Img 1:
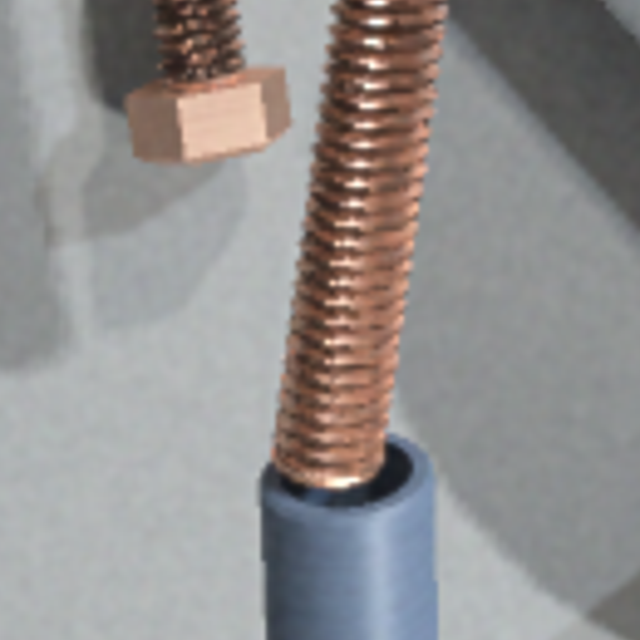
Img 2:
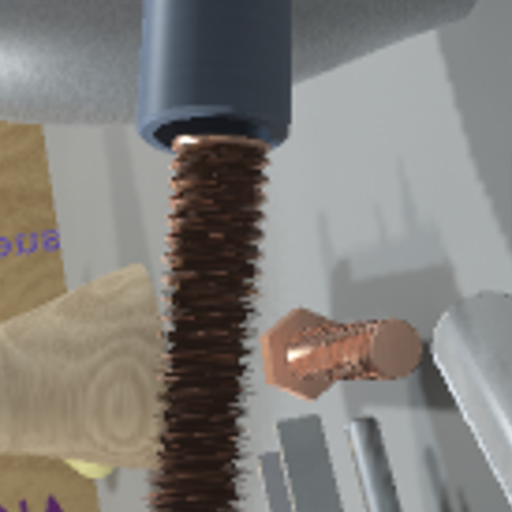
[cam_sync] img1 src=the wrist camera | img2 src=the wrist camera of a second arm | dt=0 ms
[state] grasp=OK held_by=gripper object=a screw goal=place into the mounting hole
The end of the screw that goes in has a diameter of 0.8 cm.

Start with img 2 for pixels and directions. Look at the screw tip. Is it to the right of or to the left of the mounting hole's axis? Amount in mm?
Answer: Right, 1 mm

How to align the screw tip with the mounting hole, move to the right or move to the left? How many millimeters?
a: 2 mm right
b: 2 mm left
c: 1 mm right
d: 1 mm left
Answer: d

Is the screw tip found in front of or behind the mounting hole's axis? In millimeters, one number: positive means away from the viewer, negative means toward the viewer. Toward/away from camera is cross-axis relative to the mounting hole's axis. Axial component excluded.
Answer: -1

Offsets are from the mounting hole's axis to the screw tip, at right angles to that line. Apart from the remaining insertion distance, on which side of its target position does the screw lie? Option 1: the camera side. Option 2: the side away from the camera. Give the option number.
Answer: 1

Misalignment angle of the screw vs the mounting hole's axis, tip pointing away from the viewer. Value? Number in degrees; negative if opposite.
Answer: -9

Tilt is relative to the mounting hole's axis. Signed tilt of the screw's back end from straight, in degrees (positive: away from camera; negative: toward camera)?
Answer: +9°

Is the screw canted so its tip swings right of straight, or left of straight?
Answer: Right

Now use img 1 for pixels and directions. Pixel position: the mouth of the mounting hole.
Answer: (346, 471)

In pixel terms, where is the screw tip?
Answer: (325, 461)

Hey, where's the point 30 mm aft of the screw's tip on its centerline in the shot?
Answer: (384, 49)

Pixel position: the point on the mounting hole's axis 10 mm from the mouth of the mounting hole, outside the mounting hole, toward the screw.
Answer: (342, 339)

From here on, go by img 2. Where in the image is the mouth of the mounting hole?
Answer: (213, 136)

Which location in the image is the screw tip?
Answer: (222, 140)

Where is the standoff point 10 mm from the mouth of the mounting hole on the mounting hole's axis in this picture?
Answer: (208, 264)

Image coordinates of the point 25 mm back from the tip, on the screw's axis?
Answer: (196, 489)

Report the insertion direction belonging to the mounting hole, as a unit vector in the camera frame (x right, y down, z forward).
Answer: [0.00, -0.88, 0.48]

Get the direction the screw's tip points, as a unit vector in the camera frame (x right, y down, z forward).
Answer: [0.05, -0.94, 0.33]

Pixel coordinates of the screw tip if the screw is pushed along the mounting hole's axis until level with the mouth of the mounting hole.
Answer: (222, 131)

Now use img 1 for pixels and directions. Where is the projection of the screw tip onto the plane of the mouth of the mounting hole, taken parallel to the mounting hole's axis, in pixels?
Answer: (326, 471)
